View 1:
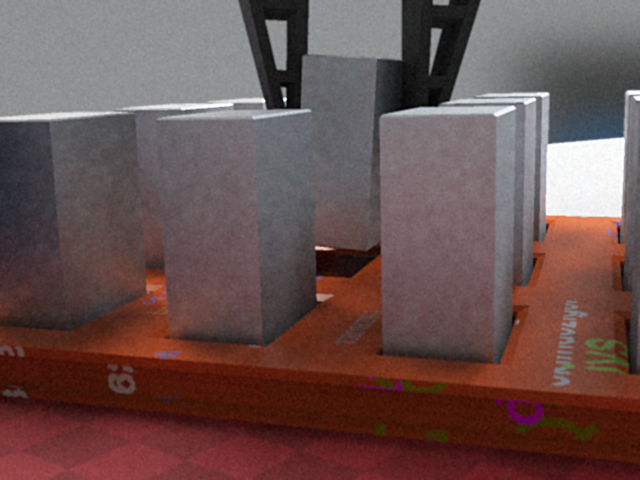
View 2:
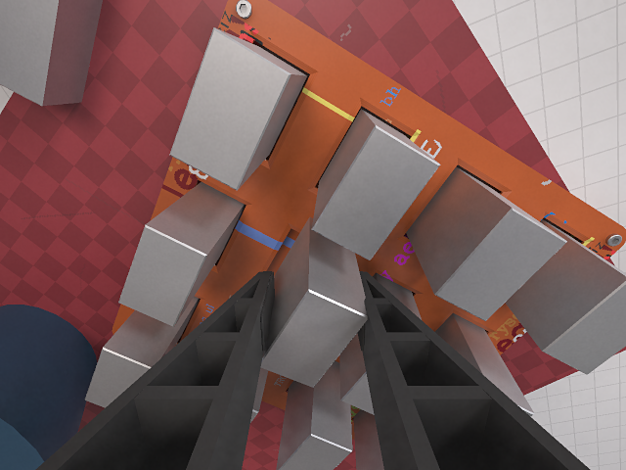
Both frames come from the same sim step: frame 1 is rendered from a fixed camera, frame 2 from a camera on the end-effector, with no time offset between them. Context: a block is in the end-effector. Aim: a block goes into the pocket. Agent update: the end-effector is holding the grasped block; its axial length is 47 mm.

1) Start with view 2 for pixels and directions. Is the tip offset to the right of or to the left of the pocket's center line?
Right
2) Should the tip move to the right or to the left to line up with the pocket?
Left
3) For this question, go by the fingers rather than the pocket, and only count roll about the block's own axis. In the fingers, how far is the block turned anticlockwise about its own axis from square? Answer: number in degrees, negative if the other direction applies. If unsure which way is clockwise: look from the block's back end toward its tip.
-29
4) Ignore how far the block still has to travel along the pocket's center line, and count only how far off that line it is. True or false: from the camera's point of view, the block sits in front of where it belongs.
True
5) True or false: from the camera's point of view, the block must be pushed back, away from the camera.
True
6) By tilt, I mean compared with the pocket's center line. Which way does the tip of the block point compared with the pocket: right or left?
Left
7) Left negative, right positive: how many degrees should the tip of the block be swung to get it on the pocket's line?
4°
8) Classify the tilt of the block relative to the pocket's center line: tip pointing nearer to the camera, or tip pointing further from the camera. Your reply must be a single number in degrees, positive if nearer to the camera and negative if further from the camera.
0
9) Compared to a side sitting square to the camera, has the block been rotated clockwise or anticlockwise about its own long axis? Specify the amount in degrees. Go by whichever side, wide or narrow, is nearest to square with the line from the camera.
29 degrees clockwise
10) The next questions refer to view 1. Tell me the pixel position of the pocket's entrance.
(328, 259)
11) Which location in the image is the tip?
(348, 238)
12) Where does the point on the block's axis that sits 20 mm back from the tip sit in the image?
(352, 162)
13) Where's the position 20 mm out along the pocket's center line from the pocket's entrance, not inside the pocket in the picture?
(326, 180)
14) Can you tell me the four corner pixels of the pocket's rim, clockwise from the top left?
(266, 271), (310, 245), (383, 248), (349, 275)
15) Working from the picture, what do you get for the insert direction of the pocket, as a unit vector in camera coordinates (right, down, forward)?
[0.03, 0.98, 0.19]
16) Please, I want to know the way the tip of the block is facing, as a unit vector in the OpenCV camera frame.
[-0.04, 0.98, 0.19]
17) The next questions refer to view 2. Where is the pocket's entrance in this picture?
(294, 270)
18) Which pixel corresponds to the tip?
(311, 257)
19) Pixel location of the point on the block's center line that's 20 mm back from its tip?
(311, 286)
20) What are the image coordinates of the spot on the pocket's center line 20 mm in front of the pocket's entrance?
(288, 299)
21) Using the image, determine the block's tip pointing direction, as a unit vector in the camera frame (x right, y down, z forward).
[0.00, -0.44, 0.90]
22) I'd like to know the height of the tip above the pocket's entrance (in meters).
0.0035
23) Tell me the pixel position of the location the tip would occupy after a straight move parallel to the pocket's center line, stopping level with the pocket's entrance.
(312, 253)
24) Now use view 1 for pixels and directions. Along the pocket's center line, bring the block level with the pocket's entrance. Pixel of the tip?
(348, 251)
